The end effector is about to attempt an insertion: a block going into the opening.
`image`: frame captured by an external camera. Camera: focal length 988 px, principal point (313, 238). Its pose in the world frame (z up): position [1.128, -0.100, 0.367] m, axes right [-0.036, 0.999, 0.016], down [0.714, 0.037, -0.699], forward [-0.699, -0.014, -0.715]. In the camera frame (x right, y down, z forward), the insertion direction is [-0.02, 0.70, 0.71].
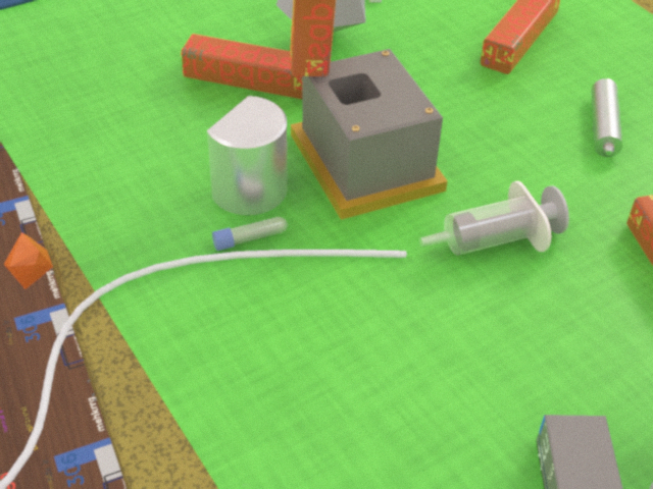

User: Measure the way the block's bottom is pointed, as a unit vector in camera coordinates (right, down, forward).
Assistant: [-0.06, 0.67, 0.74]

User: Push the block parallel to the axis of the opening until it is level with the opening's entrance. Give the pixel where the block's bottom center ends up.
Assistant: (309, 67)

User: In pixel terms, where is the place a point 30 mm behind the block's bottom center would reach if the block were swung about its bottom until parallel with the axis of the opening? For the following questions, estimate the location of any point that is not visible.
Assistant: (310, 17)

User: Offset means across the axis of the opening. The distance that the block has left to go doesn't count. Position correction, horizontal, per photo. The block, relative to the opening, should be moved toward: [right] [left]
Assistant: Right

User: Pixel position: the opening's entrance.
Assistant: (354, 88)

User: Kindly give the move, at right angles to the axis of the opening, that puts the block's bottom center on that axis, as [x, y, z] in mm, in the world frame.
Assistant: [17.0, 24.4, 0.0]

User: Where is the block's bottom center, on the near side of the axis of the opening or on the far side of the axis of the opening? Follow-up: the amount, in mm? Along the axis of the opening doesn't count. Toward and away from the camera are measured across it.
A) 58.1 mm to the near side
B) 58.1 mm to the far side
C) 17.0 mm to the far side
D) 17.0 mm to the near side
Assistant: C

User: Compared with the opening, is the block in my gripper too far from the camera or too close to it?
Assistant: It's too far from the camera.

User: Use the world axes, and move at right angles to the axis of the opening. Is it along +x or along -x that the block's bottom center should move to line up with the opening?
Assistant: +x

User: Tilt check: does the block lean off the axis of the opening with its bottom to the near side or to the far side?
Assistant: far side

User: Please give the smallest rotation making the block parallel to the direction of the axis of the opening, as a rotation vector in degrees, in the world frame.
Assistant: [3, -2, 0]

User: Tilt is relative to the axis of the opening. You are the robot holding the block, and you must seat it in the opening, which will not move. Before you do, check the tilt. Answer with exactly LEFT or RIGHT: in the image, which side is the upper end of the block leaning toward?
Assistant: RIGHT

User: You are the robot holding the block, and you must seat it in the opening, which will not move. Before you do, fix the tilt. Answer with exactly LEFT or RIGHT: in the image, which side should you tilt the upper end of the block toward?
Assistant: LEFT

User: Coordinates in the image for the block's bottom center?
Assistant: (309, 64)

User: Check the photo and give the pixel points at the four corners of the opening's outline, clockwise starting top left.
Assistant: (325, 80), (365, 71), (383, 96), (342, 106)

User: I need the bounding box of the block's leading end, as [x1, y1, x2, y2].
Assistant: [290, 53, 328, 76]

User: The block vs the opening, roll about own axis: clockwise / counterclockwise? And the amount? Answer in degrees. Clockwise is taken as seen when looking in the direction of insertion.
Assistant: clockwise, 19.4°

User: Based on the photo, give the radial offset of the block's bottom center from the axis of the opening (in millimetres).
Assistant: 29.8 mm
